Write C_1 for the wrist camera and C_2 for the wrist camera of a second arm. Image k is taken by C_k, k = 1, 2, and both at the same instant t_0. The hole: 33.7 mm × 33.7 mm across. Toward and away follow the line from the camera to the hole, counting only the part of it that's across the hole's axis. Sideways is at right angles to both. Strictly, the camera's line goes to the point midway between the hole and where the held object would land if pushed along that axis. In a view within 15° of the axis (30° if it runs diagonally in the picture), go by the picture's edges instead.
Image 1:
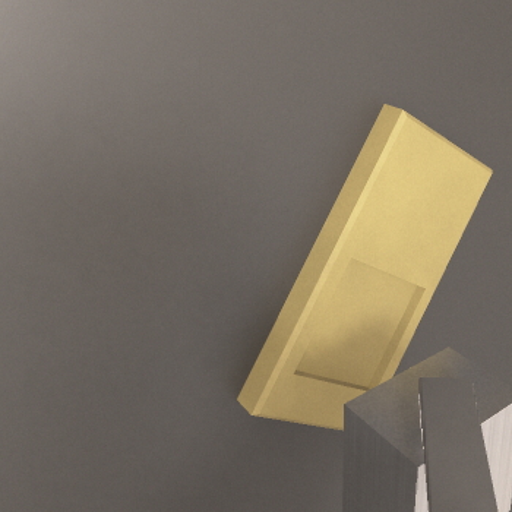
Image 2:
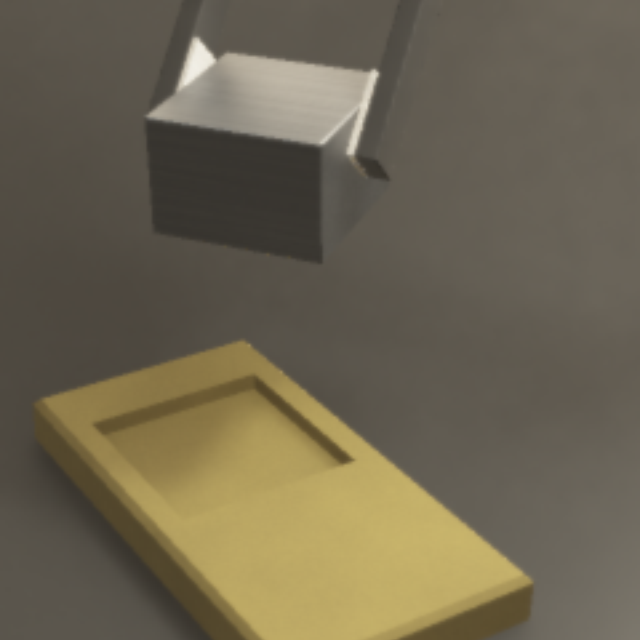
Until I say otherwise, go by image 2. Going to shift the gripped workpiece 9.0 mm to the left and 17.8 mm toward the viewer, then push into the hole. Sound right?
No. Swing the gripped workpiece's tail end 2° to the right, pivoting on its leading end. Turn it 34° clockwise, as seen from its tail end. Then make that move, and push it straight in.
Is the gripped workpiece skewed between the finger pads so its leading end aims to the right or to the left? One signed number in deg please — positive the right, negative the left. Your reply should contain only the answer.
2
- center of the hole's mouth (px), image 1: [363, 328]
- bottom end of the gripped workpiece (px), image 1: [396, 430]
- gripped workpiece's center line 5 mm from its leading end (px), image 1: [412, 444]
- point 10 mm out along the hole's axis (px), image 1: [387, 345]
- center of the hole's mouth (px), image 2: [221, 441]
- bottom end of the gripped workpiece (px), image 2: [273, 209]
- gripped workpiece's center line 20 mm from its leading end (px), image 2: [270, 100]
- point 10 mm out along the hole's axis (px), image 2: [220, 392]
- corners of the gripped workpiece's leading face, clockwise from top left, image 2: [153, 233], [231, 161], [388, 187], [322, 264]
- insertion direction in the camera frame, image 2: [-0.01, 0.85, 0.53]
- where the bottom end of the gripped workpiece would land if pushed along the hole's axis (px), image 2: [271, 388]
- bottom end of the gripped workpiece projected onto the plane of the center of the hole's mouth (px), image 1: [304, 352]
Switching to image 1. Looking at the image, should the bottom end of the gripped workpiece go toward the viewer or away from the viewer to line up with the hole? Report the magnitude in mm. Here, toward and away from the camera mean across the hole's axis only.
away, 13.7 mm
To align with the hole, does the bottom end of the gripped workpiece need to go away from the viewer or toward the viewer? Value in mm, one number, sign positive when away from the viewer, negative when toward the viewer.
13.7
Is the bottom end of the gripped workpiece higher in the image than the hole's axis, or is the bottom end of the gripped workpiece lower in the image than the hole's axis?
lower
